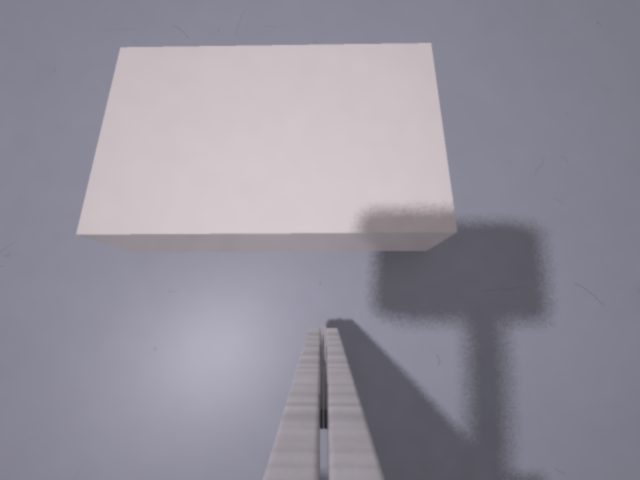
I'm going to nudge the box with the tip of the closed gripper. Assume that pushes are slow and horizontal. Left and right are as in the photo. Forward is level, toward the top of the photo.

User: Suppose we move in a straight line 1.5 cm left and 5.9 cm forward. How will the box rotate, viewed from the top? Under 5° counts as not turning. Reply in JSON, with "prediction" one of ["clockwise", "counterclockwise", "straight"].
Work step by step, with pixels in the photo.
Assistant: The push goes from (323, 335) to (288, 196).
In the photo, it goes mostly up.
The center of mass is at (276, 151).
The push's line passes through the center of mass.
Pushing up, through the center of mass, slides it with almost no turn.
Answer: {"prediction": "straight"}

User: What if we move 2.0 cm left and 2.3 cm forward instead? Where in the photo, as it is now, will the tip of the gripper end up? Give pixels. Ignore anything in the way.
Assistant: (274, 276)

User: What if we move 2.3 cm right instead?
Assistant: (382, 335)
